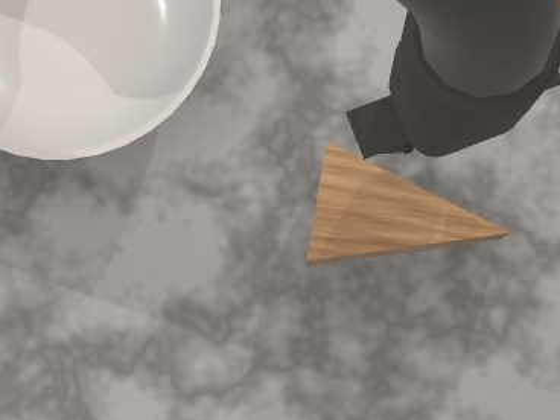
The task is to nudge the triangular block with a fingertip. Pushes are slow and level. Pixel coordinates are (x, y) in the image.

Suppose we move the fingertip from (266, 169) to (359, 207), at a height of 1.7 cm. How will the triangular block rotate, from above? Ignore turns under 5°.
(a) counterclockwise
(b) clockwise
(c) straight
c
